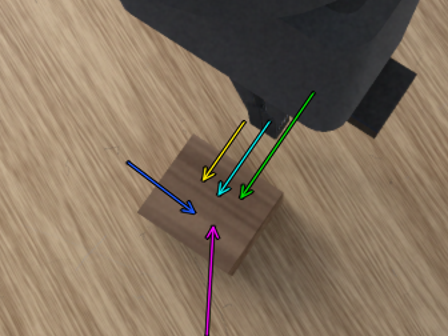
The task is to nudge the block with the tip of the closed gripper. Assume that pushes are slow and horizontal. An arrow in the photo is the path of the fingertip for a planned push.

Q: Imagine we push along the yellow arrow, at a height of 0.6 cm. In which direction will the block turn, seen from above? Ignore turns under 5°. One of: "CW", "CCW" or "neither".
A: CCW

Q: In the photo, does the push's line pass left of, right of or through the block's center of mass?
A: Left of it

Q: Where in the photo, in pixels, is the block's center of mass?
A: [213, 206]

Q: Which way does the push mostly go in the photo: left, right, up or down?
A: down

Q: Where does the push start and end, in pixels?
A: From [244, 121] to [203, 179]
